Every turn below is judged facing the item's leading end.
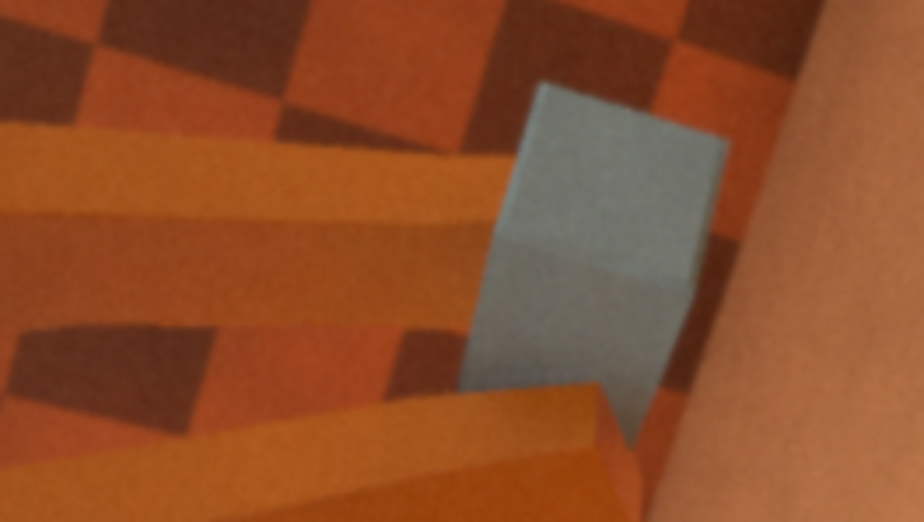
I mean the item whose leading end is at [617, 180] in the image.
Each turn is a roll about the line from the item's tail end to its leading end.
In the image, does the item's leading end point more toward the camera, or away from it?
toward

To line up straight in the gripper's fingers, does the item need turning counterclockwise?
yes
